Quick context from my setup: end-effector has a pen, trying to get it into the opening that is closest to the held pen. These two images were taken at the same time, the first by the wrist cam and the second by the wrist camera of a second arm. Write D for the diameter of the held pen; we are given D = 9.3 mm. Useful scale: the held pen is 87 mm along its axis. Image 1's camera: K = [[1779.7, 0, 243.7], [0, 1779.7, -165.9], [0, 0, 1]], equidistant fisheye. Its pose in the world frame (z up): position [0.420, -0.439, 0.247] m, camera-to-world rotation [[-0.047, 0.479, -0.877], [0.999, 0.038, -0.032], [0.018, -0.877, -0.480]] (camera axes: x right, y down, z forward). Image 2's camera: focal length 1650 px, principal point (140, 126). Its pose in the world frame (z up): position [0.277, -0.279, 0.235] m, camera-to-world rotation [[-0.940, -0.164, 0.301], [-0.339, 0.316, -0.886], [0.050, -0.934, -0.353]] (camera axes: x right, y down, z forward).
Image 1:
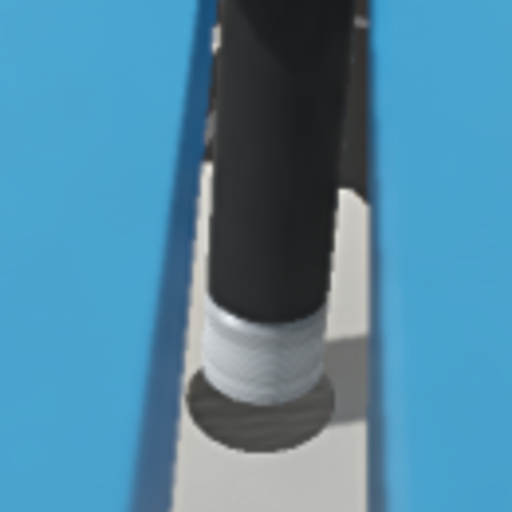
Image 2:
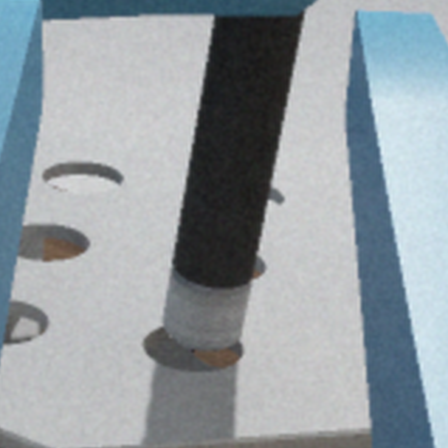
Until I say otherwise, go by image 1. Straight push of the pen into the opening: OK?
No. Swing the pen's back end 6° nearer to the camera, pivoting on its lower end. Then slide it straight in.
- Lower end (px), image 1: (261, 374)
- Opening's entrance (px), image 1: (260, 398)
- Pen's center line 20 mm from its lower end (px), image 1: (277, 160)
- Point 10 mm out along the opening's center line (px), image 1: (263, 306)
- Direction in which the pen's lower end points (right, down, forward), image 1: [-0.05, 0.92, 0.38]
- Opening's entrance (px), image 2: (193, 346)
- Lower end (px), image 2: (200, 333)
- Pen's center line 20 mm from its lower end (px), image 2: (229, 177)
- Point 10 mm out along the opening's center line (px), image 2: (198, 267)
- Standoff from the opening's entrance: 1.9 mm
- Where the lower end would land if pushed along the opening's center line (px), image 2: (199, 348)
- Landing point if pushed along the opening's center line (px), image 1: (260, 391)
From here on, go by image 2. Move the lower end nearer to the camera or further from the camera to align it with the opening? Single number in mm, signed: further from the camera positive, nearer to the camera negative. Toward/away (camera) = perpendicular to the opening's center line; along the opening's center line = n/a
+0.2
